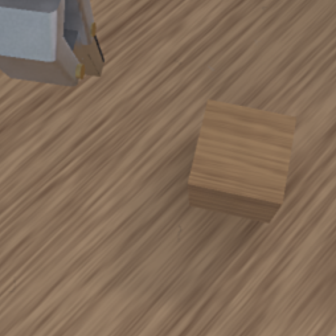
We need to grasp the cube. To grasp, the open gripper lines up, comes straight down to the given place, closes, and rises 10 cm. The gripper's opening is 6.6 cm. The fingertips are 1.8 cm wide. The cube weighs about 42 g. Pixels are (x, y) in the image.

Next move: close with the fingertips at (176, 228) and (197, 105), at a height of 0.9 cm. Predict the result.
It's held firmly, and lifts cleanly.
